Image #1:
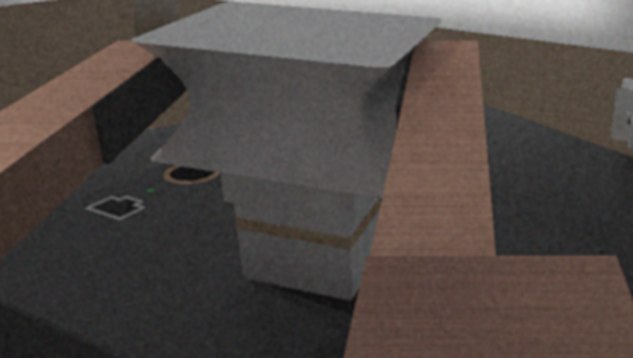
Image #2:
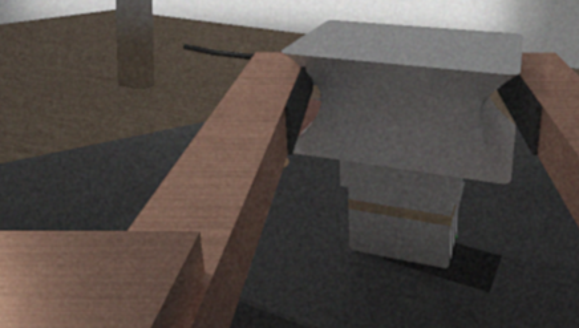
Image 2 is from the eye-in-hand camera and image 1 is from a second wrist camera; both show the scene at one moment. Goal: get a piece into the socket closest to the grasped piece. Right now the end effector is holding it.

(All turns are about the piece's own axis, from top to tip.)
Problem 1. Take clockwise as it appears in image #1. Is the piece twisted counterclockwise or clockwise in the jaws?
clockwise
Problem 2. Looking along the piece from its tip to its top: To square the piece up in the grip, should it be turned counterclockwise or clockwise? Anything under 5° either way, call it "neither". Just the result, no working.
clockwise
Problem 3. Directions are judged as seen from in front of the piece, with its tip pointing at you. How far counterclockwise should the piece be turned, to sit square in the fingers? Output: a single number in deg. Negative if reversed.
-16
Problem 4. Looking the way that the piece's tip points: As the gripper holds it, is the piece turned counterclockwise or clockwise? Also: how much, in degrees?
16° clockwise
